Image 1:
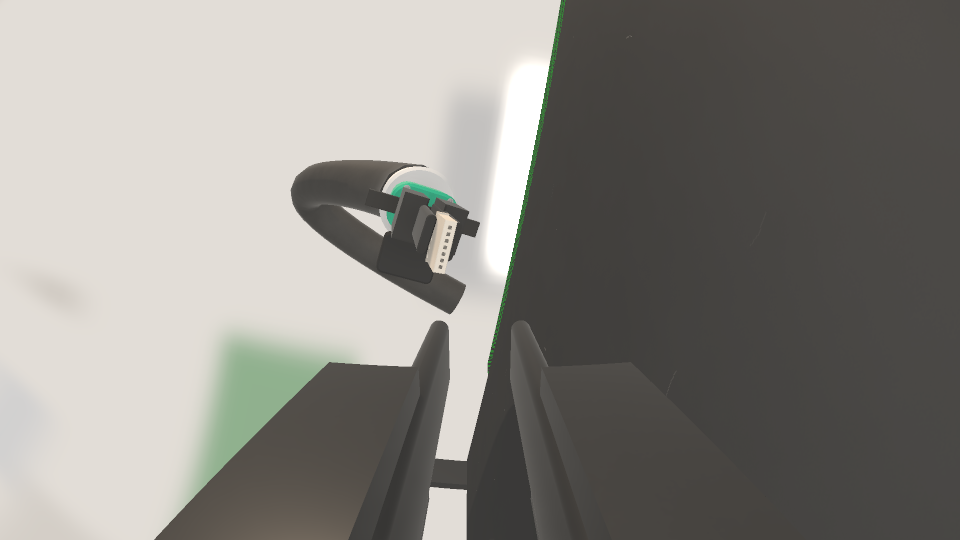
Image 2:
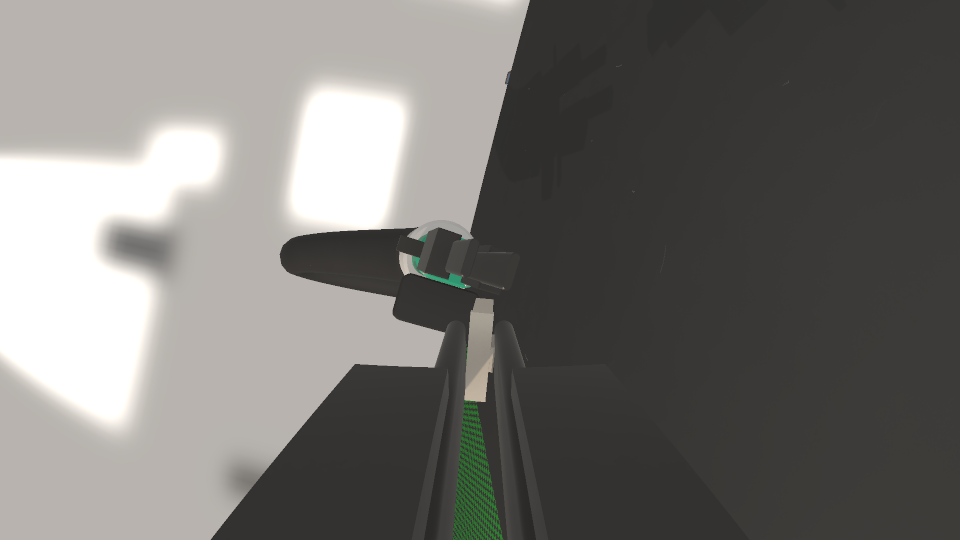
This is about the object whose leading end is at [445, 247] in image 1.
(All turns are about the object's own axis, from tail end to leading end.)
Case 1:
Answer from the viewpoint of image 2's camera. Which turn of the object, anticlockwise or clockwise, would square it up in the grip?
Anticlockwise
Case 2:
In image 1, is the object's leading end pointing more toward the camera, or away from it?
Toward
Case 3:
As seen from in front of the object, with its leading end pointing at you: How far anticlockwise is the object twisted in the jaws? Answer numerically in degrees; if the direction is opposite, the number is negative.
+5
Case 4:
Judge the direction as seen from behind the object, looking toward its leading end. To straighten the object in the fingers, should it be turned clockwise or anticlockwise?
Anticlockwise
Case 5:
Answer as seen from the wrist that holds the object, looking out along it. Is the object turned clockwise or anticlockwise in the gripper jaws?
Clockwise
